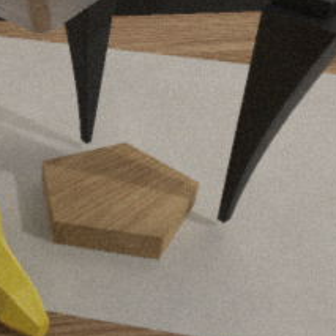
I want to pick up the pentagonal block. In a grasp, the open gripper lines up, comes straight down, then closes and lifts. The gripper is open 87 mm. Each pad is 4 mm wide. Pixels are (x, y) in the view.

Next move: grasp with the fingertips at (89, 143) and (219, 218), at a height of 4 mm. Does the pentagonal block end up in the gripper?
Yes
